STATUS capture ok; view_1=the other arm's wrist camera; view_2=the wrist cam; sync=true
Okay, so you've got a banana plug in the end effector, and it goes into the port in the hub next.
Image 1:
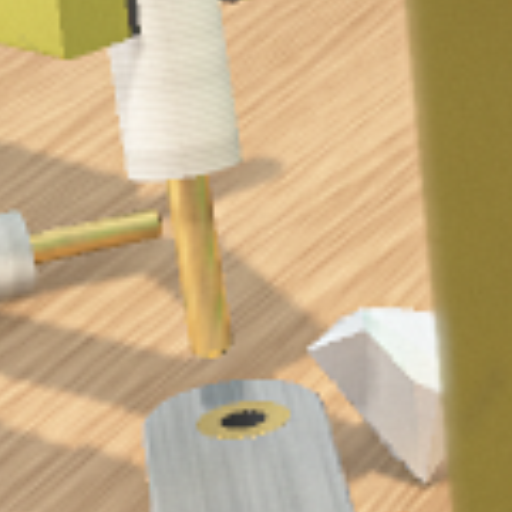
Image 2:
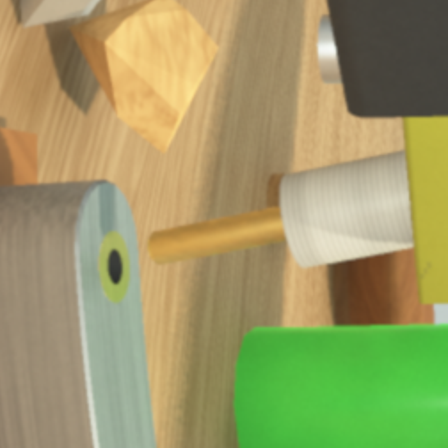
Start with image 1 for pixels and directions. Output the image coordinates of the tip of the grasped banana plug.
(212, 353)

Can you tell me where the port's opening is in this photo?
(243, 420)

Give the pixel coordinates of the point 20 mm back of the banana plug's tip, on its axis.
(182, 146)

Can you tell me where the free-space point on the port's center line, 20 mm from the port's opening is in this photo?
(221, 219)

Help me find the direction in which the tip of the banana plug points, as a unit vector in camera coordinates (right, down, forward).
[0.12, 0.98, 0.13]

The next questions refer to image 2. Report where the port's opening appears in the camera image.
(114, 266)

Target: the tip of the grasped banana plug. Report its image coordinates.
(152, 248)

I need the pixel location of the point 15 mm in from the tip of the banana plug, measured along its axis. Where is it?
(270, 225)

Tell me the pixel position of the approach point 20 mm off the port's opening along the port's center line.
(269, 261)

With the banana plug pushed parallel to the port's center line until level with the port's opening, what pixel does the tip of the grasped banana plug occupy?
(106, 250)

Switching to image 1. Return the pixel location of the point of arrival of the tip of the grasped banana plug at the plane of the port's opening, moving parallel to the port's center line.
(219, 415)

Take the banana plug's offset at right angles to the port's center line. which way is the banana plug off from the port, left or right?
left

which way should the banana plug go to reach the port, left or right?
right

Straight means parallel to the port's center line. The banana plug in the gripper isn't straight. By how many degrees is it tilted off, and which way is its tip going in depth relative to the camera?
8°, tip toward the camera

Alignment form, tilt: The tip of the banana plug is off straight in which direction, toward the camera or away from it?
The tip is off straight by 8° toward the camera.

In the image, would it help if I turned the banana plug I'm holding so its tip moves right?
No

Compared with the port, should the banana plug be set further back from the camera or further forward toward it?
Further forward

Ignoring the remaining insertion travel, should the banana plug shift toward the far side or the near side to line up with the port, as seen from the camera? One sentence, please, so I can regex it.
It should shift toward the near side.

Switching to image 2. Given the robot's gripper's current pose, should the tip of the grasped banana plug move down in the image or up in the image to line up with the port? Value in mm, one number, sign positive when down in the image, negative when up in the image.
2.0

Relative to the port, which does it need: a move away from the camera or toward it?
away

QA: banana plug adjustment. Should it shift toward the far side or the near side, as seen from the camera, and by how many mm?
Far side, 2.1 mm
